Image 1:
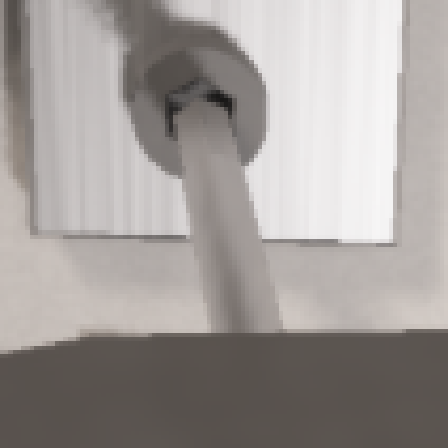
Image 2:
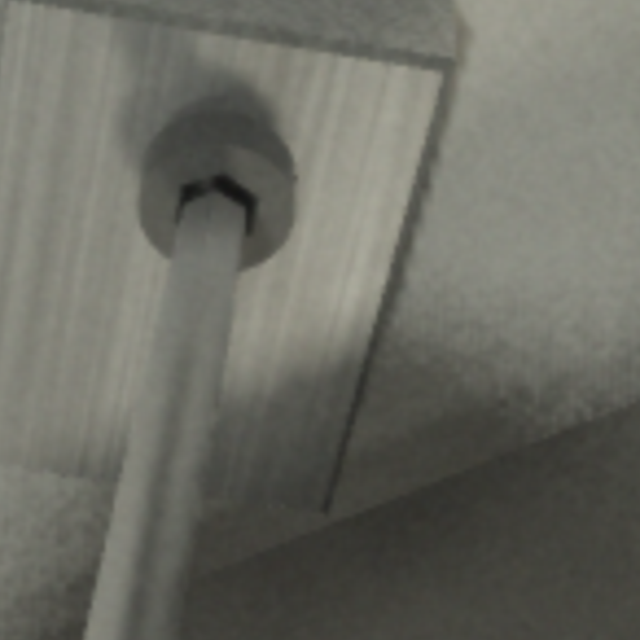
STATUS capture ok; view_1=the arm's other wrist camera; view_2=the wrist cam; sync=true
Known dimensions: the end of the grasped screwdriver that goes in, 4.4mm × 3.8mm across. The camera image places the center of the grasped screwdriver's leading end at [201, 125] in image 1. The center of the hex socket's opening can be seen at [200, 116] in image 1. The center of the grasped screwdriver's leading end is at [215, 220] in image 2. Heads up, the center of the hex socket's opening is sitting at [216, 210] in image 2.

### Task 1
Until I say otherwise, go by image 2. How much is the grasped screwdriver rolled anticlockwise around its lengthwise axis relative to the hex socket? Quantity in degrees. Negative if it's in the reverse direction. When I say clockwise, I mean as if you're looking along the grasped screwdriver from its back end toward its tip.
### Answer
9

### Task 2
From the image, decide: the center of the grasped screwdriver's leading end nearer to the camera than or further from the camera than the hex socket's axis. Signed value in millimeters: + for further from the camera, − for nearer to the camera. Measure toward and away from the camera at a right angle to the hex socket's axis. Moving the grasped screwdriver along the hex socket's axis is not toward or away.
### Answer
0

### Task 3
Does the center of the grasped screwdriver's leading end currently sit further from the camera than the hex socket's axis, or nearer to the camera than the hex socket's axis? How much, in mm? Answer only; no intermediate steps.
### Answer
0 mm

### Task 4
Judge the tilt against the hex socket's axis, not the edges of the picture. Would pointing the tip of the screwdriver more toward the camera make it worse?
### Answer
No

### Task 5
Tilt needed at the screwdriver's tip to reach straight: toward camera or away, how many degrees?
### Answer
Toward, 6°
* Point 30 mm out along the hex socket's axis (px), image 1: [199, 268]
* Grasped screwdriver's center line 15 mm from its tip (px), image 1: [221, 216]
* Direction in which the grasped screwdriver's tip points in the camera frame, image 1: [-0.22, -0.57, 0.79]
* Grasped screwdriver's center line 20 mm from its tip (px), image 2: [178, 401]
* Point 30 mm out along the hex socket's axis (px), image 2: [200, 542]
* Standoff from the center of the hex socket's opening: 1 mm
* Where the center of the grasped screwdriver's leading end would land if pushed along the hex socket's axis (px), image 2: [215, 207]
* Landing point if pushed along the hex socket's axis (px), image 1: [201, 119]
